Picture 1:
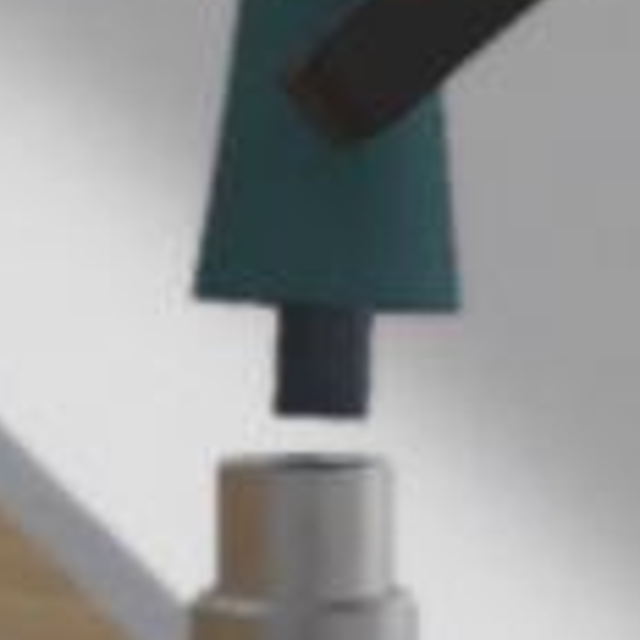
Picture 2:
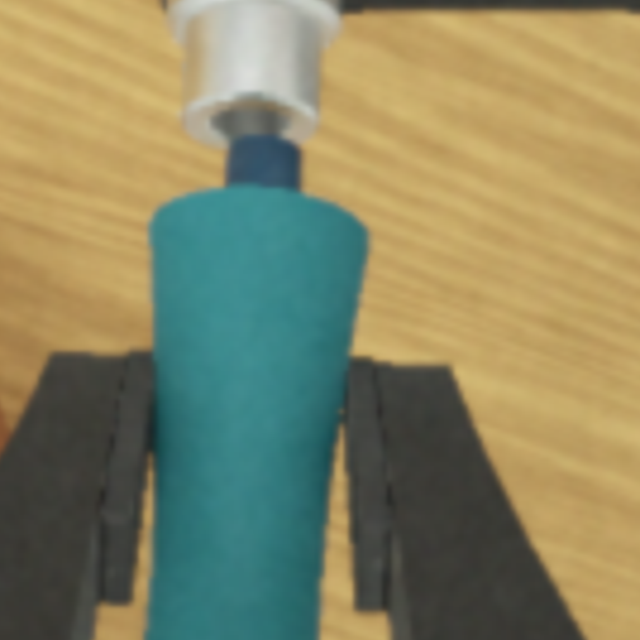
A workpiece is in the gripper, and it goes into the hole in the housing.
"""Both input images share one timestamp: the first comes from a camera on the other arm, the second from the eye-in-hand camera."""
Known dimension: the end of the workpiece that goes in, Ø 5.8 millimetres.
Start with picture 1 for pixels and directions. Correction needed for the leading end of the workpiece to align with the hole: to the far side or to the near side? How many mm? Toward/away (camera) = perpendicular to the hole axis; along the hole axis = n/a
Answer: far side, 1.1 mm
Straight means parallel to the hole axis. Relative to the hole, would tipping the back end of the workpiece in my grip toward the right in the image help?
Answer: No
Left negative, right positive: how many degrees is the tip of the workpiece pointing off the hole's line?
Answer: -2.6°
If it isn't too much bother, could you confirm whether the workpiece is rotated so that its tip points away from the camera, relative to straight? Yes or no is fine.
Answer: No
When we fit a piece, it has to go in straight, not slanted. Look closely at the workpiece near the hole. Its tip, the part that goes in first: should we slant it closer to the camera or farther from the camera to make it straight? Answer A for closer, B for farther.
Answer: B
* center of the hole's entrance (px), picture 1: [304, 457]
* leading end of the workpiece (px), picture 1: [320, 420]
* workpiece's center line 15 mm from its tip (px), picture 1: [331, 166]
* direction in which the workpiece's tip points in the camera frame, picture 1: [-0.05, 0.99, -0.09]
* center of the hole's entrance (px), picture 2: [250, 126]
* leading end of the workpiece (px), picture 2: [265, 150]
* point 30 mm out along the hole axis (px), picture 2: [237, 534]
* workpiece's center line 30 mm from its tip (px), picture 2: [237, 559]
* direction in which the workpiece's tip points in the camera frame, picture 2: [0.07, -0.84, 0.54]
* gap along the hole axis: 2.2 mm
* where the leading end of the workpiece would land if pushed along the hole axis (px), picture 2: [266, 123]
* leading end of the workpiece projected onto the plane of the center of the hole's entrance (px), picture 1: [320, 458]
